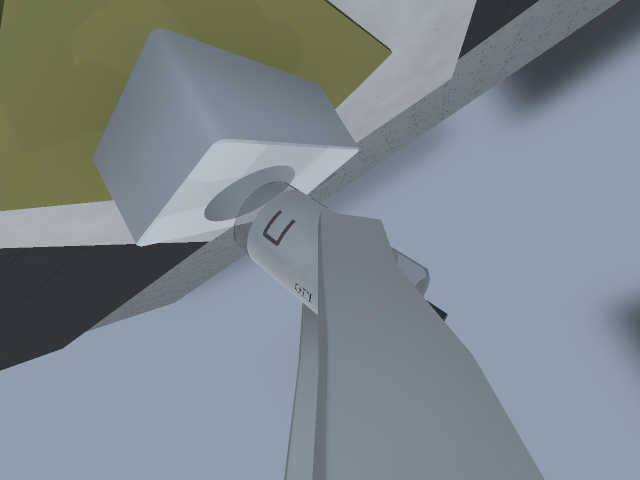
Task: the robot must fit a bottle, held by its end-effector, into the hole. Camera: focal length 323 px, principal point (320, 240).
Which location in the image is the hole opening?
(251, 195)
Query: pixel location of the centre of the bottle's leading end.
(265, 216)
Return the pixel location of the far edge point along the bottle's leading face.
(279, 232)
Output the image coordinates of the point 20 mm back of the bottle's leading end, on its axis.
(293, 237)
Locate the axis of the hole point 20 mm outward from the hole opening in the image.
(271, 230)
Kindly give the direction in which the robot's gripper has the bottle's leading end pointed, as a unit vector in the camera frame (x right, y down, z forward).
[-0.72, -0.50, 0.48]
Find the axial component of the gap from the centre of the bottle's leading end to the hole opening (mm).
13.0 mm
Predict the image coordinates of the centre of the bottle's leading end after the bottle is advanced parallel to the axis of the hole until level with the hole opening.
(252, 193)
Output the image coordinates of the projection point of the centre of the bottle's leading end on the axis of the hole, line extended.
(264, 217)
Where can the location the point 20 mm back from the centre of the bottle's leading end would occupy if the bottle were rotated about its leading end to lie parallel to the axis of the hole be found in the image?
(285, 252)
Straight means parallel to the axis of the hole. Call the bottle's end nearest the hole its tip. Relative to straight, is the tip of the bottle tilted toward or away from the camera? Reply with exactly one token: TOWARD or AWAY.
AWAY
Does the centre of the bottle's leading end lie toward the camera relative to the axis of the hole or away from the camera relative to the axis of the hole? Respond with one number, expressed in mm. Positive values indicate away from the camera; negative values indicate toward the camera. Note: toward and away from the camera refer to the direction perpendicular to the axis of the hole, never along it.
-1.1
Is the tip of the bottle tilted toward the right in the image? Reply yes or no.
no
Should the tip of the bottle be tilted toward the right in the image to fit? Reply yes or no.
yes
